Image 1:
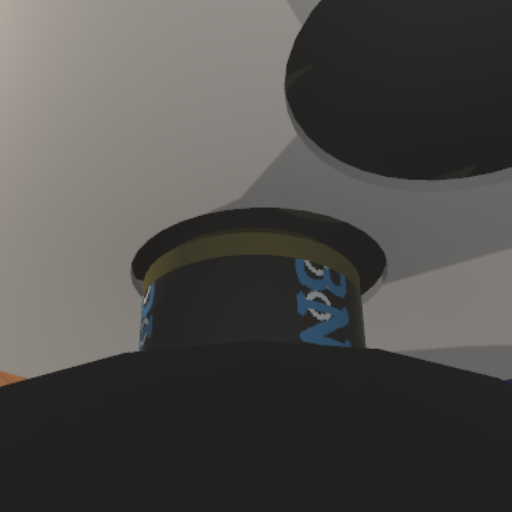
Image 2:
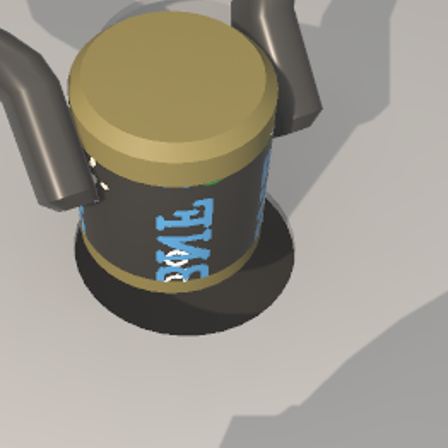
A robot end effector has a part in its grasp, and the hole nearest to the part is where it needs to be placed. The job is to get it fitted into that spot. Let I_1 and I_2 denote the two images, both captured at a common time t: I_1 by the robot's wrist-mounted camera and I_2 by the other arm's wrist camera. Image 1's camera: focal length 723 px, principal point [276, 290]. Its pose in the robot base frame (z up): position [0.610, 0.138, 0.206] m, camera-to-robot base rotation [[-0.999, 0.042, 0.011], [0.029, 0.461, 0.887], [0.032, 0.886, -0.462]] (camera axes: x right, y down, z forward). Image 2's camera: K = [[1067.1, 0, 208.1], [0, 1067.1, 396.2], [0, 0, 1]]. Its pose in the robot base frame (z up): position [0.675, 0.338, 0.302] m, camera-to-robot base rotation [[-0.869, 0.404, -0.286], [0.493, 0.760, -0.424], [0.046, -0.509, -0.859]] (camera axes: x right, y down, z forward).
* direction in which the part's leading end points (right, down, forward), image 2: [-0.04, 0.51, 0.86]
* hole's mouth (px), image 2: [185, 244]
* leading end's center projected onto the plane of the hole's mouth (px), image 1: [251, 268]
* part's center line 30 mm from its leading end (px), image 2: [173, 99]
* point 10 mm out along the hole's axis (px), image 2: [186, 206]
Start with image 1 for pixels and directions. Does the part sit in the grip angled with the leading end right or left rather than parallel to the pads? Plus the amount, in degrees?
0.0 degrees
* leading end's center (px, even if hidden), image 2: [171, 227]
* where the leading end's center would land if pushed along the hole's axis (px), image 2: [171, 232]
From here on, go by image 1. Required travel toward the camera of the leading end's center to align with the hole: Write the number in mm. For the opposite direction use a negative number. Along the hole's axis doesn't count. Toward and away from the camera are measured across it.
-3.3
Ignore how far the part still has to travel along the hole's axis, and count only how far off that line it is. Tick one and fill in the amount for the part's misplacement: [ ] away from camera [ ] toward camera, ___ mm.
Toward camera, 3.3 mm
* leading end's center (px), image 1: [252, 277]
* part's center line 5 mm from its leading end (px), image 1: [252, 308]
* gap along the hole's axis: 1.5 mm
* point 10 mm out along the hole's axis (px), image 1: [261, 339]
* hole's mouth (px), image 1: [259, 279]
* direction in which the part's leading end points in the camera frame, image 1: [-0.03, -0.89, 0.46]
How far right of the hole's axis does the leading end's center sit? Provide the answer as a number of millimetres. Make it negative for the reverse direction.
-1.2
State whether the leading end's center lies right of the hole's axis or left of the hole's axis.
left
